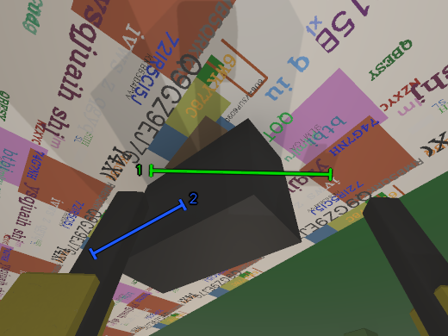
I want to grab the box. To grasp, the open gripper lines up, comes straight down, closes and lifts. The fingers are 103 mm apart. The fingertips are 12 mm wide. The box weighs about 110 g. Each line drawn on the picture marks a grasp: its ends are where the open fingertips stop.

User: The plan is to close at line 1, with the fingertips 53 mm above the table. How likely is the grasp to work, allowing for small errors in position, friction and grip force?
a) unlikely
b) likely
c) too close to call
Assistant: a
